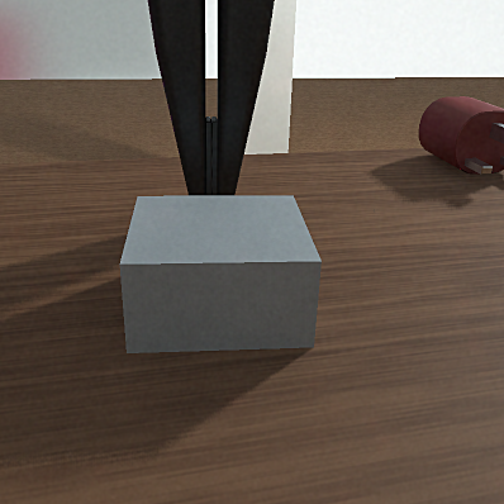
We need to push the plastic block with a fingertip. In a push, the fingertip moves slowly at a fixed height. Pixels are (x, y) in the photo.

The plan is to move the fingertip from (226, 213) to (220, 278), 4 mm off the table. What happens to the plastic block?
It slides along with almost no turn.

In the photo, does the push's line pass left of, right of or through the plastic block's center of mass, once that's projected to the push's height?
Through it

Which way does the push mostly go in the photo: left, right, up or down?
down
